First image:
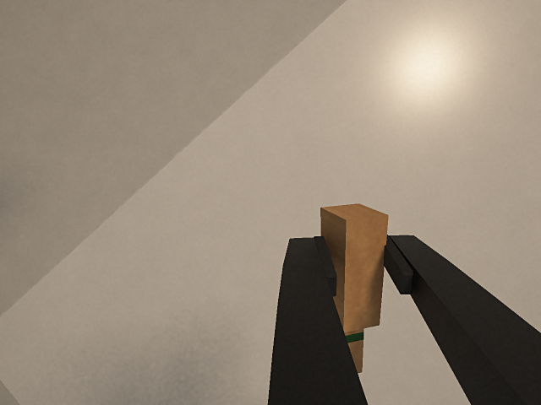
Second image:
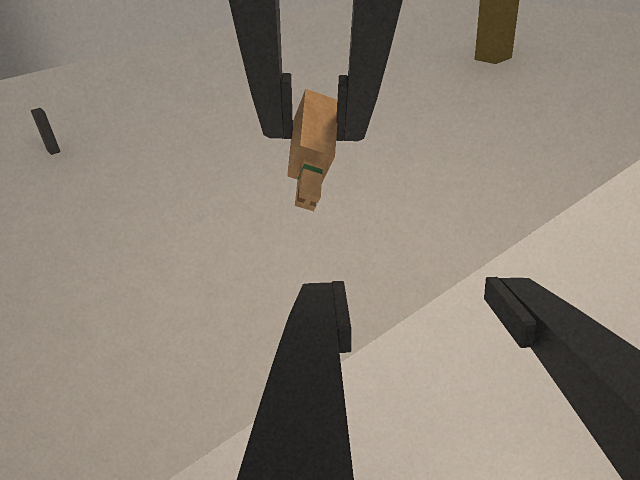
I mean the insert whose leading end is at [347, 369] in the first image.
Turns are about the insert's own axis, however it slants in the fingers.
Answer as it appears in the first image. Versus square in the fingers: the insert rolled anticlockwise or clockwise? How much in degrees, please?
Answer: Anticlockwise, 19°
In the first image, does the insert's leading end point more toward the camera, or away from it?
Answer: Away
